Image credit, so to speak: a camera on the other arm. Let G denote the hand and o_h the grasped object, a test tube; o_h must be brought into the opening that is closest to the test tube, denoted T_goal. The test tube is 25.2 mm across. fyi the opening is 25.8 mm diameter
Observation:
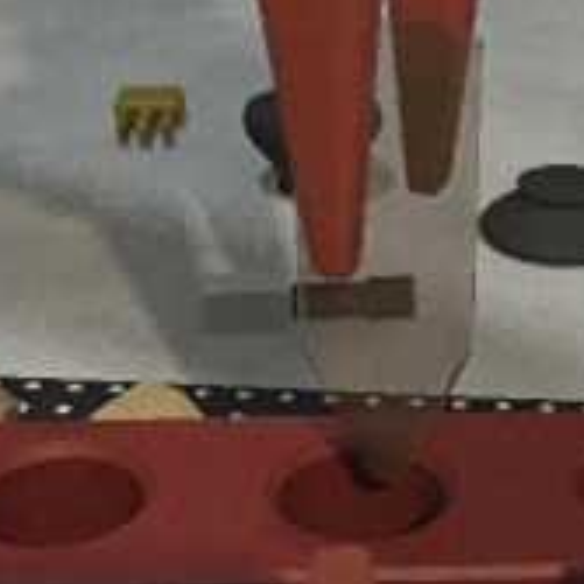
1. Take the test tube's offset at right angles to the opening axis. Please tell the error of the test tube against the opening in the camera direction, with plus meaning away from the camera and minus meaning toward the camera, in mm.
+3.1 mm
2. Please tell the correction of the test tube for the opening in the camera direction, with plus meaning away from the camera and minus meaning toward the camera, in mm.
-3.1 mm
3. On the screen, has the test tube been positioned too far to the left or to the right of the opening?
It has been positioned too far to the right.
